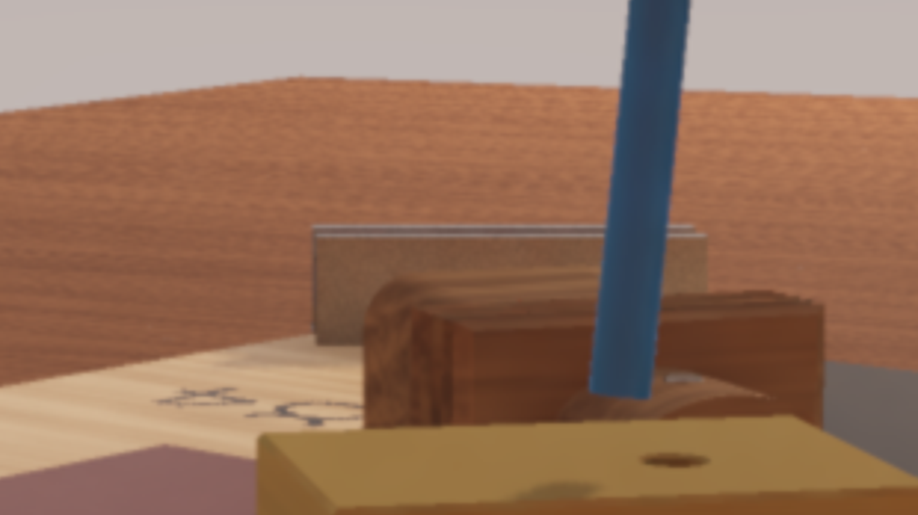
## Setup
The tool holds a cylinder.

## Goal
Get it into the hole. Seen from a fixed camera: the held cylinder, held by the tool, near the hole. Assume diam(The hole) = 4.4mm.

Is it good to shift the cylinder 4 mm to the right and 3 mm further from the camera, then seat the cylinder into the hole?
Not yet. Swing the cylinder's back end 5° to the left and 4° nearer to the camera, pivoting on its lower end. Then make that move, and guide it straight in.
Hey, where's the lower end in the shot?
(619, 394)
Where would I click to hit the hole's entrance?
(673, 460)
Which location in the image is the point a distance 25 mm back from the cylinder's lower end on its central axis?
(657, 22)
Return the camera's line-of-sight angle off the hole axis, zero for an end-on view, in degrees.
79°
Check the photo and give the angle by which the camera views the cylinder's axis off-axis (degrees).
84°
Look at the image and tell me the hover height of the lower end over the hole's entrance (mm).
5 mm
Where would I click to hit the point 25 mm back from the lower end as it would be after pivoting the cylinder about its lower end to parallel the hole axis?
(624, 20)
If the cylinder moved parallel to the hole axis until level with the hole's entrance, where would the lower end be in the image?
(618, 465)
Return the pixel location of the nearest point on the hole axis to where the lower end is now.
(674, 389)
